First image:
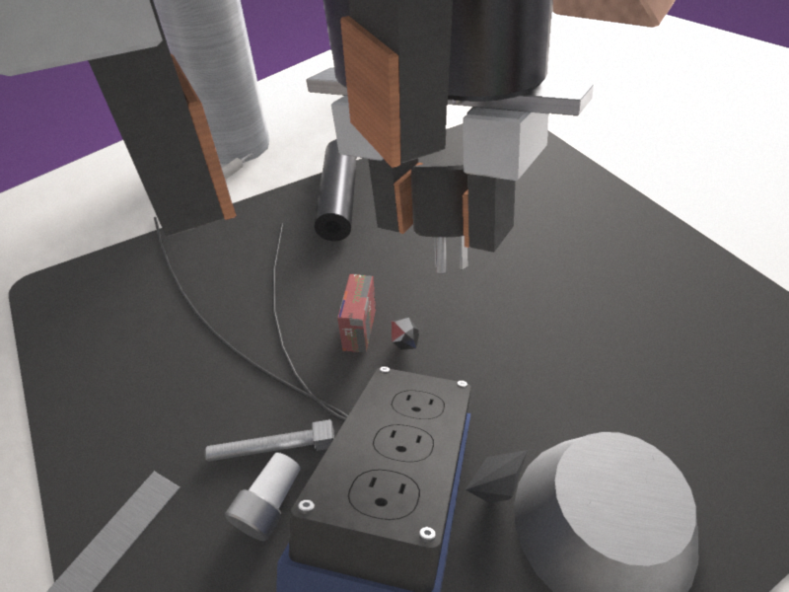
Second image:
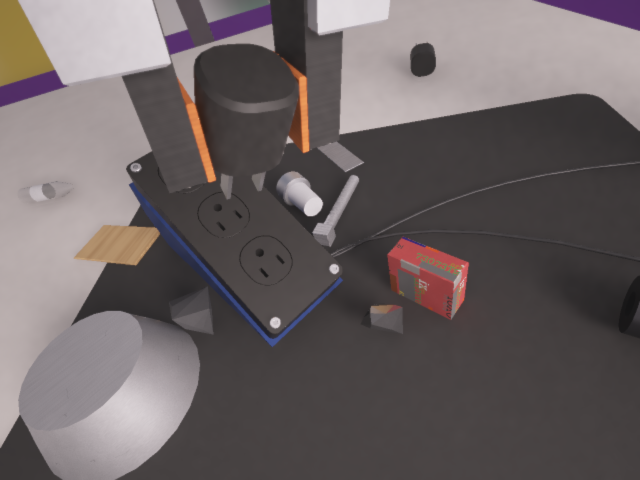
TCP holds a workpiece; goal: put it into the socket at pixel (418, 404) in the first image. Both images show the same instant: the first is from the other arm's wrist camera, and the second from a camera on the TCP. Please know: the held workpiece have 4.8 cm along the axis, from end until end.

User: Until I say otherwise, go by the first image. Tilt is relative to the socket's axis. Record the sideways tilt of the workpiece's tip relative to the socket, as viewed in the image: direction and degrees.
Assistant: Right, 9°
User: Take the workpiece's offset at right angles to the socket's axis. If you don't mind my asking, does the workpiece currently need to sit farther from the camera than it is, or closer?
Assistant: farther
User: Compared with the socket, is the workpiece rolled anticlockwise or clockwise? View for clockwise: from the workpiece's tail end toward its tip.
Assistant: Clockwise
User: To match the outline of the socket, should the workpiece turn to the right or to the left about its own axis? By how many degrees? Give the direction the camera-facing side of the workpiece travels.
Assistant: Right, 18 degrees
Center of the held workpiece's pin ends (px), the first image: (447, 269)
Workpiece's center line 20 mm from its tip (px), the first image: (445, 227)
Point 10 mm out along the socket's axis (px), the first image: (420, 387)
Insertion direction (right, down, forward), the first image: [-0.10, 0.94, 0.31]
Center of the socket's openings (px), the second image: (266, 259)
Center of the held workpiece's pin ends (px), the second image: (236, 178)
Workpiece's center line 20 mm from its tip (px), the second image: (240, 142)
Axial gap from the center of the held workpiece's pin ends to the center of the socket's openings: 80.1 mm
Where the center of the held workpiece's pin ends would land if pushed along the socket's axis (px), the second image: (241, 250)
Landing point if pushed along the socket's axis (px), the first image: (427, 419)
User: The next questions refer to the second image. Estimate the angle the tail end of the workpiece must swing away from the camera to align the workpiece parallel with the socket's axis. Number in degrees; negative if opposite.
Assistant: -6
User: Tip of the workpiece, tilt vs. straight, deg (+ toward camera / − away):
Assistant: 6°
